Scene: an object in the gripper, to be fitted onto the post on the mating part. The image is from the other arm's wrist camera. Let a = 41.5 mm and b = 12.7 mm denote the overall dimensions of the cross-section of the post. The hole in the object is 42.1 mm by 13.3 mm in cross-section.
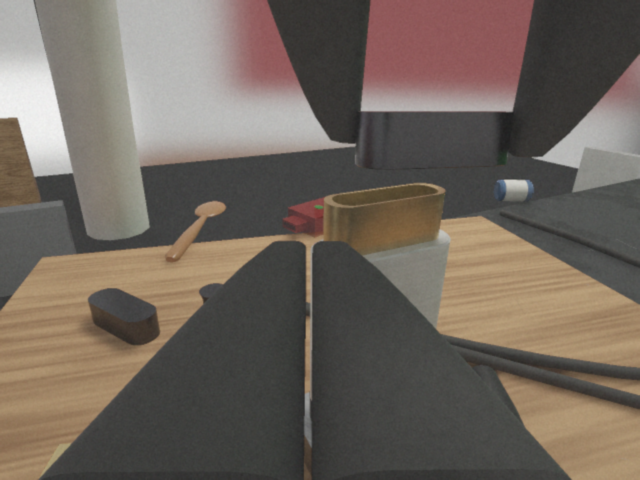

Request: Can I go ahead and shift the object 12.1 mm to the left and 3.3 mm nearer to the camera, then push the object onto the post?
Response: No. Swing the object's back end 5 degrees nearer to the camera, pivoting on its bottom. Twist it 14 degrees anticlockwise, as seen from its back end. Then make that move, and push it straight on.
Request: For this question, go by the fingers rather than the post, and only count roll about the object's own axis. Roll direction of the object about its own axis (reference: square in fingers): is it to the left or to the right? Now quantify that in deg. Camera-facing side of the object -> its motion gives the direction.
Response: right, 22 degrees
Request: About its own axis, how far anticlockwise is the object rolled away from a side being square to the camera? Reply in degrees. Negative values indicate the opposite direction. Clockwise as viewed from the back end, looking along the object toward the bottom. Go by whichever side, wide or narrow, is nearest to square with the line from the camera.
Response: 27
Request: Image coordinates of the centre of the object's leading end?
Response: [431, 164]
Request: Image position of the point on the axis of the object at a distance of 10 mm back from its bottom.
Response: [434, 129]
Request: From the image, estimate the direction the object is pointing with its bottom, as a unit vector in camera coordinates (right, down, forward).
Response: [0.00, 0.95, 0.32]
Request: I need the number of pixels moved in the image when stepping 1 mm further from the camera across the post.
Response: 1.0
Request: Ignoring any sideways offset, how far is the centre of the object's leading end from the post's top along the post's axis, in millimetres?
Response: 9.5 mm
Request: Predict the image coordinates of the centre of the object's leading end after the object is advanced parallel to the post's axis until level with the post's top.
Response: [427, 194]
